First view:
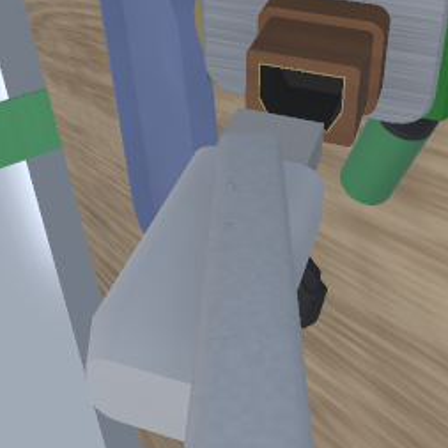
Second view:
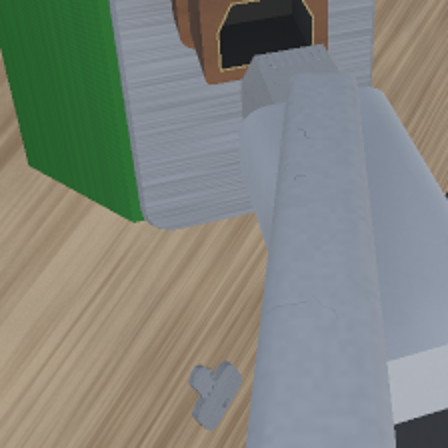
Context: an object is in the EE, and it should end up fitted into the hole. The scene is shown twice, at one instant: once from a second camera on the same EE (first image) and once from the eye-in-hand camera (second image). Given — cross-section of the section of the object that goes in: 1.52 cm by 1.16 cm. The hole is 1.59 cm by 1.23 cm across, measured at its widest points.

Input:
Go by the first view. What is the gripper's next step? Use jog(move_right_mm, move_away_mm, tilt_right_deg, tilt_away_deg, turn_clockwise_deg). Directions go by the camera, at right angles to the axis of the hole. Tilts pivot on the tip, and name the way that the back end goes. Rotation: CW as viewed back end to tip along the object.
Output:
jog(0.0, 0.0, 0, 0, 0)
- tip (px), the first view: [279, 141]
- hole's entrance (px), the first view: [300, 98]
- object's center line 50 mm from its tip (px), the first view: [165, 379]
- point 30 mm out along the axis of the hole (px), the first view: [251, 201]
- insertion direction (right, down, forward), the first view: [0.30, -0.51, 0.81]
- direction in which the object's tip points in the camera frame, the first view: [0.30, -0.50, 0.81]
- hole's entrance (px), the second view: [266, 31]
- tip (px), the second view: [288, 79]
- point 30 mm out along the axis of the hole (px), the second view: [320, 147]
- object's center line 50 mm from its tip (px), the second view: [415, 355]
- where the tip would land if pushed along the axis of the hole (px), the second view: [266, 30]
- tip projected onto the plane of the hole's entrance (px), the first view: [300, 99]
